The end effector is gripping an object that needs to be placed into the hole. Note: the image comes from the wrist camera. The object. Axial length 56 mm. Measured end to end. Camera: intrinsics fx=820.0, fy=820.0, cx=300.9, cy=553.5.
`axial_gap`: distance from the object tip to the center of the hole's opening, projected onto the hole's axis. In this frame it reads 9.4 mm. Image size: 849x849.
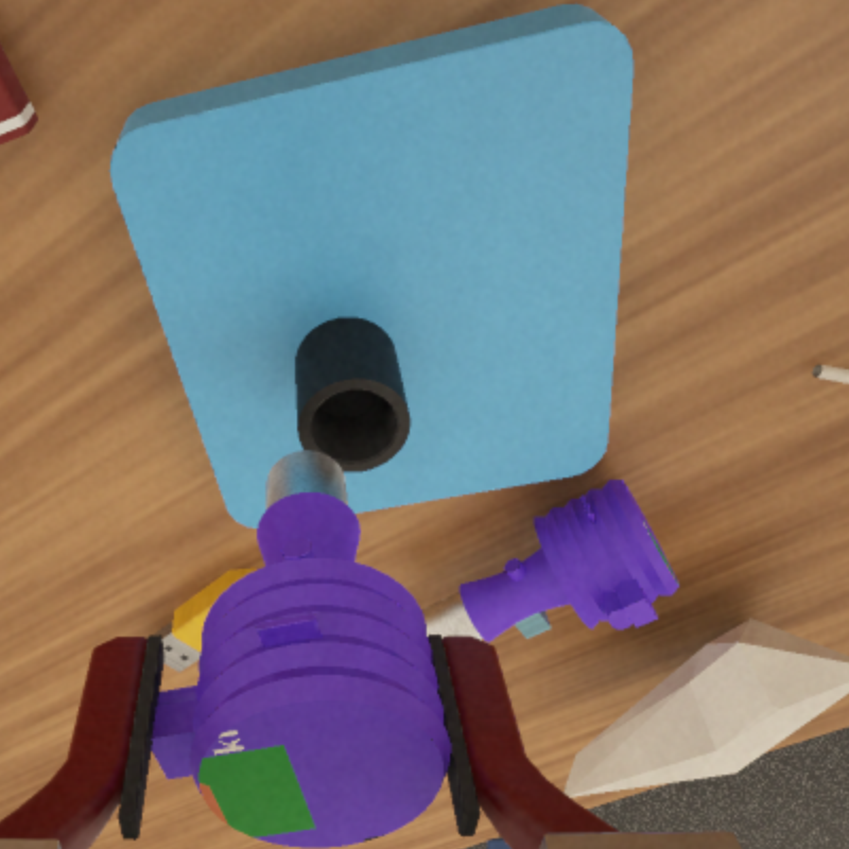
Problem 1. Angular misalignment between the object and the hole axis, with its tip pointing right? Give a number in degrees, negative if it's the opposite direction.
0
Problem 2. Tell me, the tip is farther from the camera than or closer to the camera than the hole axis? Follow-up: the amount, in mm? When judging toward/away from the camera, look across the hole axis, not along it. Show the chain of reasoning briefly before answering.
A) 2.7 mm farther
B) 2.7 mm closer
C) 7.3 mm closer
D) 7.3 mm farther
Tip at (305, 482), hole at (353, 428)
Gap along the axis ≈ 9.4 mm
Pushed straight in, it lands at (304, 446)
Its miss has a component of 13.6 px farther from the camera
Scale that way ≈ 4.98 px/mm
Offset = 13.6 / 4.98 = 2.7 mm
=> A
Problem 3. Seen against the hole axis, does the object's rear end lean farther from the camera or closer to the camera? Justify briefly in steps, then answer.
If it were straight, the object would be seen about 39° from end-on
It's seen about 34° from end-on
Its rear end leans 39 - 34 = 5° closer to the camera, so its tip points farther from the camera
=> Closer
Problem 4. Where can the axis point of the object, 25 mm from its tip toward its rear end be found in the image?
(311, 587)
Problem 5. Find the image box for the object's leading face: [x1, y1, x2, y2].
[268, 450, 342, 511]
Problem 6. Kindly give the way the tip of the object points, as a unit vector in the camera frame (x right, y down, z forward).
[-0.03, -0.63, 0.77]
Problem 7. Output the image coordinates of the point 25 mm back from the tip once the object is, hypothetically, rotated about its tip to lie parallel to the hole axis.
(311, 598)
